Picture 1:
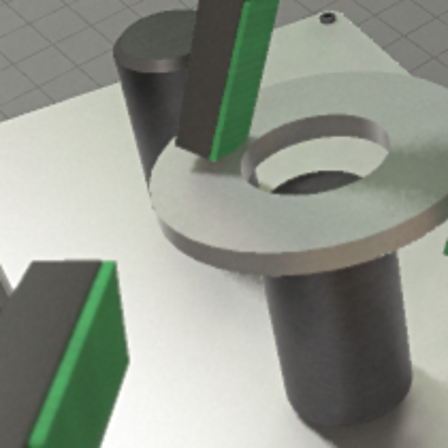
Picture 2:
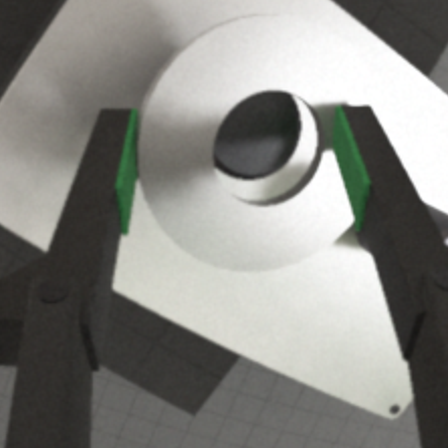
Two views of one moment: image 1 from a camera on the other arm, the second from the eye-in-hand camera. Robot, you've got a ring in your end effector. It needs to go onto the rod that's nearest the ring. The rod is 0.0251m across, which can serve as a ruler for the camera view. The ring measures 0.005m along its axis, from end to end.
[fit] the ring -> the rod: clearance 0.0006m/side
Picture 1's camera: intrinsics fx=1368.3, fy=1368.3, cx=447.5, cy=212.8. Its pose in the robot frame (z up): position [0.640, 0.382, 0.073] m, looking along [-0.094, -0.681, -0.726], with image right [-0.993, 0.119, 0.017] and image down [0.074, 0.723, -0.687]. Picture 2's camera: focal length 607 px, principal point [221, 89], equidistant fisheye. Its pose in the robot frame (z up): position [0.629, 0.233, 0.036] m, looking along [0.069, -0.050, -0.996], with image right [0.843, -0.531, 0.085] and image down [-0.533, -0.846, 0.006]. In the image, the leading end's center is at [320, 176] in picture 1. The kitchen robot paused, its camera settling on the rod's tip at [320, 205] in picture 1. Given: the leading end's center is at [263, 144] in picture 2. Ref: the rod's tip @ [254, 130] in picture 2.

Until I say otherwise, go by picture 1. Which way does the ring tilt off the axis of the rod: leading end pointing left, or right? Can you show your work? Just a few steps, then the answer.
Leading end at [320, 176]
10 mm back along its center line: [309, 127]
If it were straight, that would be at [312, 129]
The difference has a component of 2.7 px left
At about 5.85 px/mm, that's 2.7 / 5.85 = 0.5 mm
Its tail end leans asin(0.5 / 10) = 3° that way, so its leading end points right
=> right
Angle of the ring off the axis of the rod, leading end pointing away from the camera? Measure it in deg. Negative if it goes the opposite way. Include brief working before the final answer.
If it were straight, the ring would be seen about 55° from end-on
It's seen about 59° from end-on
Its tail end leans 59 - 55 = 4° farther from the camera, so its leading end points closer to the camera
=> -4
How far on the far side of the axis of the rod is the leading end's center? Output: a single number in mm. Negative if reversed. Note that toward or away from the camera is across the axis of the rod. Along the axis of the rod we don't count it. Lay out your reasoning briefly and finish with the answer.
Picture 1: leading end at [320, 176], rod at [320, 205]
Picture 2: leading end at [263, 144], rod at [254, 130]
Let g be the gap along the axis, d the offset away from picture 1's camera, and s the offset to the right in picture 1
s ≈ 0.8 mm
In picture 1 it looks 5.1 mm out along the axis: 0.8 g + 0.6 d = 5.1
In picture 2 it looks 3.3 mm out along the axis: 0.33 g + 0.87 d - 0.38 s = 3.3
Solving: g = 4.6 mm, d = 2.4 mm
=> 2.4
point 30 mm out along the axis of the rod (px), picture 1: [296, 59]
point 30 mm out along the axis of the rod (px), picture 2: [300, 158]
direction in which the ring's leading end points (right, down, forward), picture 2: [-0.30, -0.13, 0.94]
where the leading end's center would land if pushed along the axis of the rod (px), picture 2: [257, 140]
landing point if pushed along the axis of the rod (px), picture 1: [323, 196]
